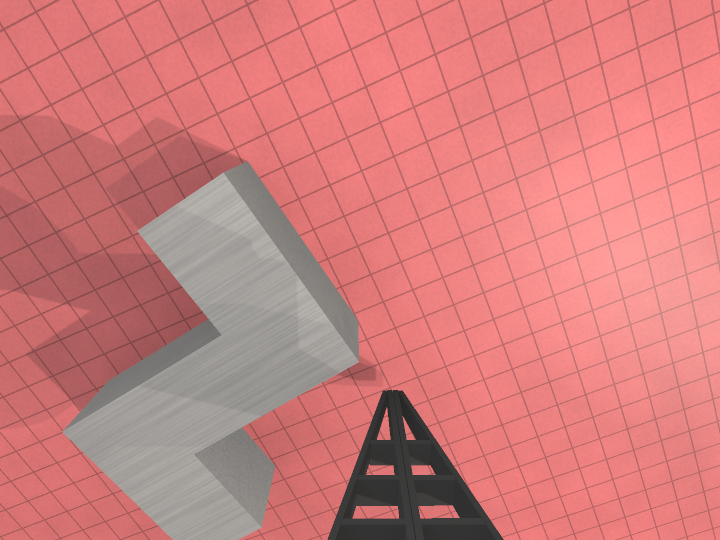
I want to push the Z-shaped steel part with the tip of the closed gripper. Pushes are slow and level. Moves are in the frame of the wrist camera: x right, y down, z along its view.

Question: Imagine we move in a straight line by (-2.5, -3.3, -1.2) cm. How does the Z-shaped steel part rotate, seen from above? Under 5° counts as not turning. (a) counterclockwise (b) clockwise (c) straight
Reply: a

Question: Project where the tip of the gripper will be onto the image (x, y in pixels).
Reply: (307, 291)

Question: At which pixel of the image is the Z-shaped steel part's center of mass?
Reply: (220, 372)

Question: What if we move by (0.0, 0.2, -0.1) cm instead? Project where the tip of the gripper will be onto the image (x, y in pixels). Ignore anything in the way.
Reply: (392, 404)

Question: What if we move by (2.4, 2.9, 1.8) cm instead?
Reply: (458, 467)
